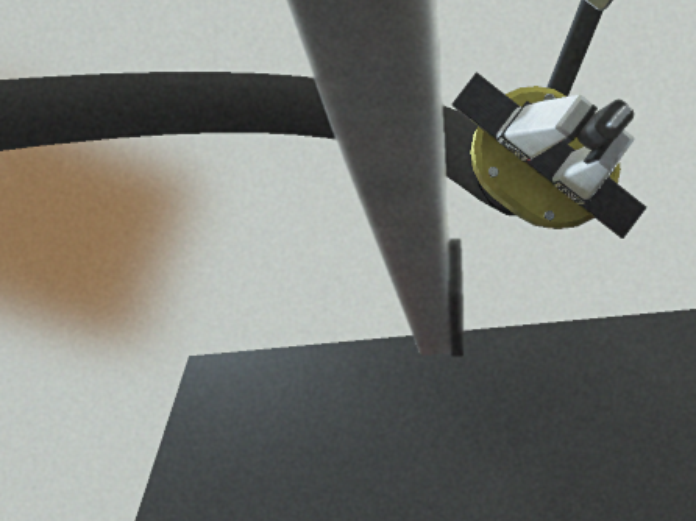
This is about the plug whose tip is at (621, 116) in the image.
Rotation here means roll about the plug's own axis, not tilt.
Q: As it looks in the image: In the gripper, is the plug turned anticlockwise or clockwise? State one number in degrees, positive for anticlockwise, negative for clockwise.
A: -4

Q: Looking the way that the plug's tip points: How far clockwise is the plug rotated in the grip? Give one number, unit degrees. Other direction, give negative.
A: -4
